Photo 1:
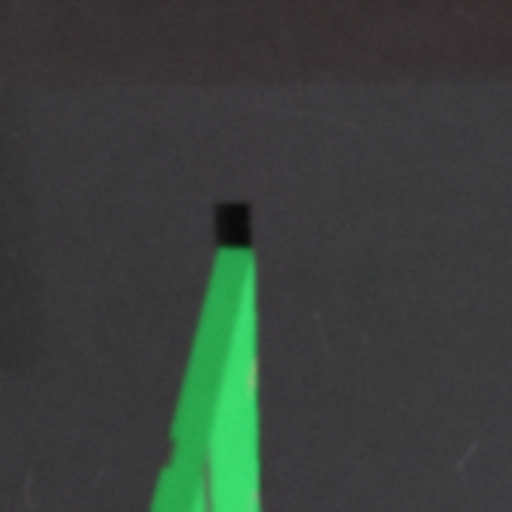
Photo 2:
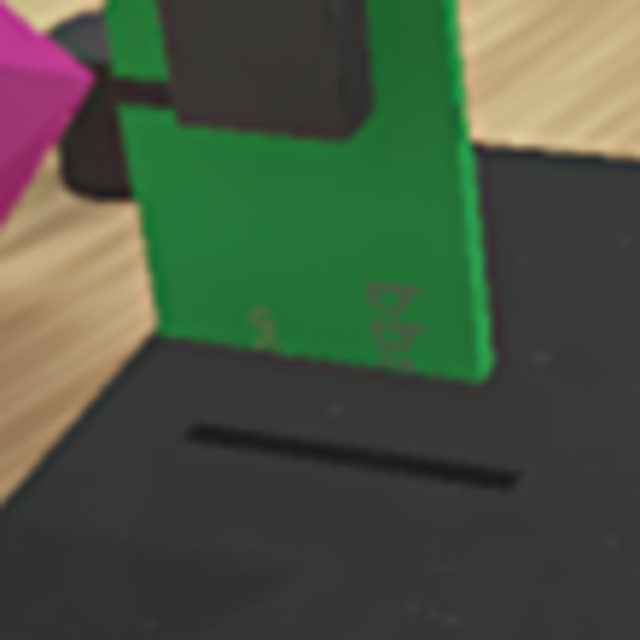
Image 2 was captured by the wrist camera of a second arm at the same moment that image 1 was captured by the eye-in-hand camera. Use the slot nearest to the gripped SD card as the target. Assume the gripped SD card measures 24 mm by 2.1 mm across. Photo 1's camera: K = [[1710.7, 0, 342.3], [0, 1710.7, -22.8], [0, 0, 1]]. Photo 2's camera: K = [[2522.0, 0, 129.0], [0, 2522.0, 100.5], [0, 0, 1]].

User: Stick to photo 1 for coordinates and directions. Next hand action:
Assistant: Swing the gripped SD card's tail end 4 degrees right, pivoting on its leading end. Shift the gripped SD card 1.7 mm away from the camera. Then guide it straight in.
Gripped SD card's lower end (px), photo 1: (240, 405)
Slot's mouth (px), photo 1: (238, 355)
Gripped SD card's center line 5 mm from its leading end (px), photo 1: (230, 455)
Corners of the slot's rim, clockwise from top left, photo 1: (212, 203), (250, 202), (261, 495), (227, 495)
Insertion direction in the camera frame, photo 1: [0.00, -0.40, 0.92]
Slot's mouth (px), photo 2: (347, 455)
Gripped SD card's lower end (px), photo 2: (320, 351)
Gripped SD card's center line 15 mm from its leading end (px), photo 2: (296, 161)
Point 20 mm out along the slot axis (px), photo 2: (324, 198)
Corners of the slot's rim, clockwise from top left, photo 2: (195, 422), (522, 472), (511, 492), (180, 440)
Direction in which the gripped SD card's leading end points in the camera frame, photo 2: [0.14, 0.88, 0.46]
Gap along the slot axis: 7.7 mm
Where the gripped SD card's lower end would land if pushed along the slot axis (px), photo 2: (329, 447)
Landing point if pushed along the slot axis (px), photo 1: (247, 335)
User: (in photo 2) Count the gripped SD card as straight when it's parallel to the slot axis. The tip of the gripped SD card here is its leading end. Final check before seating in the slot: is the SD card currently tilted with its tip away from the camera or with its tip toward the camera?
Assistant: It is tilted with its tip 4° away from the camera.
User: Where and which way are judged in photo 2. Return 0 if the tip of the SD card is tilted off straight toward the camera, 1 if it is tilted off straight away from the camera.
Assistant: 1
